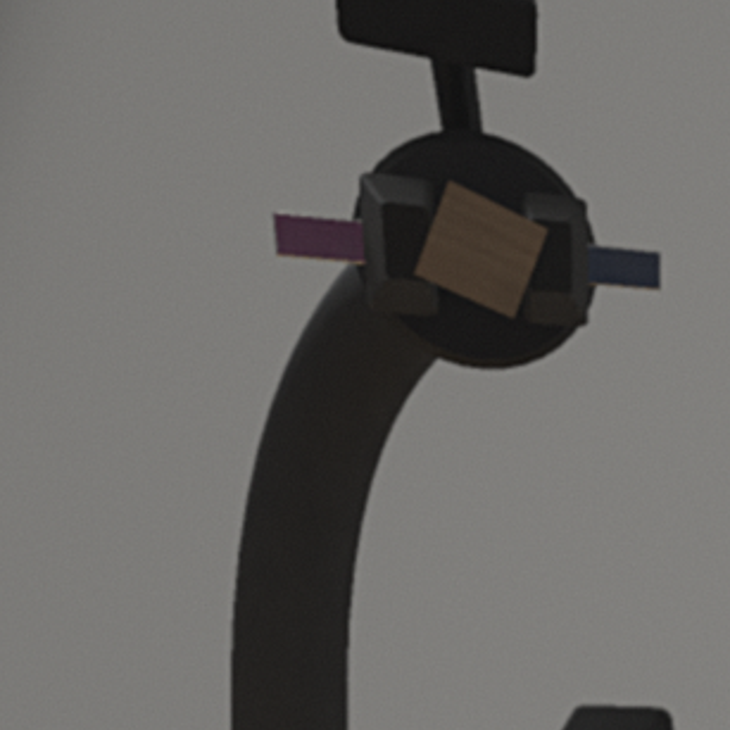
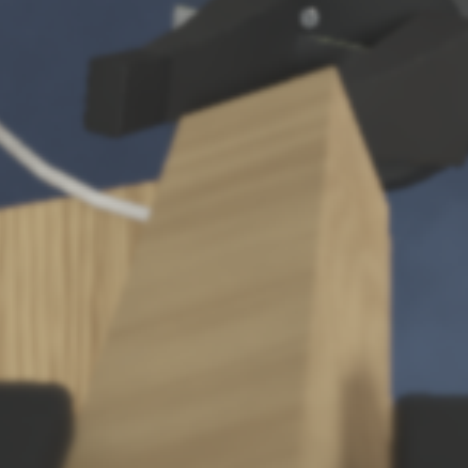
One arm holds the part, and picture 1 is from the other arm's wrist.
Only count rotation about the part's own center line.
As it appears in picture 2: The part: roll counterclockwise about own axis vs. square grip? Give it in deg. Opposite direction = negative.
+21
